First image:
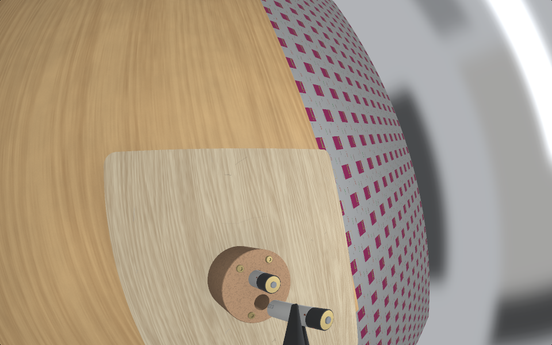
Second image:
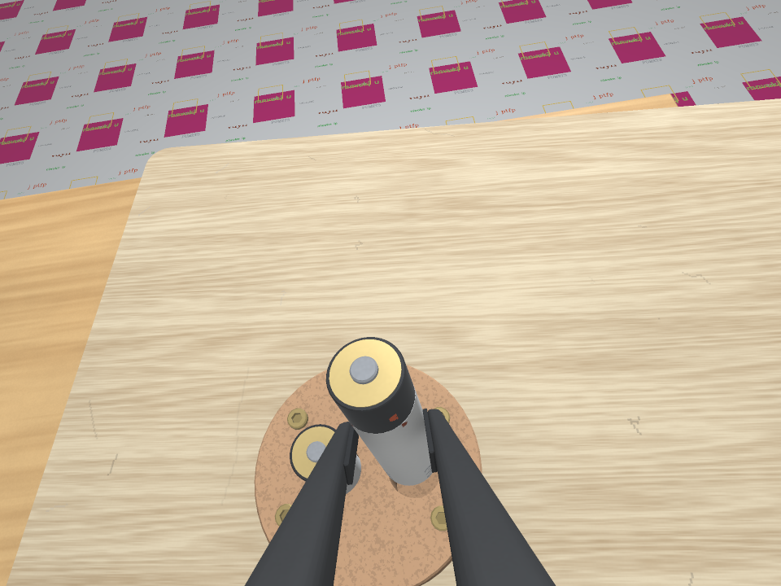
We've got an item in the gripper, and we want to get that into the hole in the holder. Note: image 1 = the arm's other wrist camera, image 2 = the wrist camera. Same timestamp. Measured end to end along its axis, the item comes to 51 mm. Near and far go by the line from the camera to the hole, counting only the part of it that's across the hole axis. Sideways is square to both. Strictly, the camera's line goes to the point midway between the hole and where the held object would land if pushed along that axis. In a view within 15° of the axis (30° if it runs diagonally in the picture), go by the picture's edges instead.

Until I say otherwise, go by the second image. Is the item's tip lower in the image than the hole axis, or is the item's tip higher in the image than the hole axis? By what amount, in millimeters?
higher, 0.1 mm

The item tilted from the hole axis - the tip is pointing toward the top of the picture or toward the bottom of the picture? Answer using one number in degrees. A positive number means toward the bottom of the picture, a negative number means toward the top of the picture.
+5.2

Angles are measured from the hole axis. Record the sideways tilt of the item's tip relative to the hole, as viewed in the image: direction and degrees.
Right, 4.8°

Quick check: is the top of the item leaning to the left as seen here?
Yes.

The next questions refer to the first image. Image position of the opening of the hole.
x=261, y=302

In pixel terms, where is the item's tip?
x=274, y=308

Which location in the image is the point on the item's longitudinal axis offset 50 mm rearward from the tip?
x=327, y=320

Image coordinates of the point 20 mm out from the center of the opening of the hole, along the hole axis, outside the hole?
x=276, y=309

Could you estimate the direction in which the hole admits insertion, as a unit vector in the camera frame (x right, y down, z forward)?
[-0.59, 0.23, 0.78]

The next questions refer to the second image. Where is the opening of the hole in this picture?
x=414, y=469

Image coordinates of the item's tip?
x=409, y=456

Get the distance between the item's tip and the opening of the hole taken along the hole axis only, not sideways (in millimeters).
17.4 mm

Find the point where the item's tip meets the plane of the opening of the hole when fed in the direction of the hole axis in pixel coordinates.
x=414, y=469

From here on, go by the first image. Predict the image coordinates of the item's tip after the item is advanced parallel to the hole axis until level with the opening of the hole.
x=262, y=302
